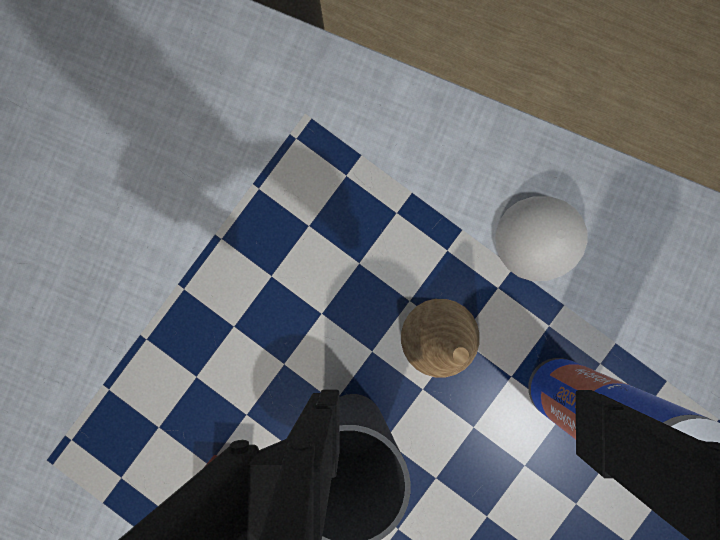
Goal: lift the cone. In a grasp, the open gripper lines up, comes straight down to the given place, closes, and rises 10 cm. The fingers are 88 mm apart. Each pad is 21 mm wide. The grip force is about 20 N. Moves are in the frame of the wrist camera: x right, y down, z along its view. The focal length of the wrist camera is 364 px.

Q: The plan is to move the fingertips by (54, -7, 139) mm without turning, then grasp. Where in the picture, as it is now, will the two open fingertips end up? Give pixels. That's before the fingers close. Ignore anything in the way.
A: (421, 336) and (538, 336)

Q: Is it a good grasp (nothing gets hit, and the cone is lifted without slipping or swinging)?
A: Yes
